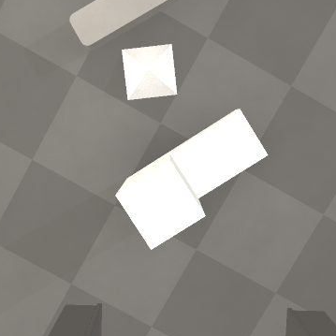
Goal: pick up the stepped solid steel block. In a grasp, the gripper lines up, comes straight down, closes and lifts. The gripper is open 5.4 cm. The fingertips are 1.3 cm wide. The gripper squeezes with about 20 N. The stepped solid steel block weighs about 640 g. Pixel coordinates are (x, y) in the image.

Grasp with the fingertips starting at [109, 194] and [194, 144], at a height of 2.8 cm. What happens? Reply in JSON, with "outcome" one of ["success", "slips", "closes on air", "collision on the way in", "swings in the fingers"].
{"outcome": "success"}
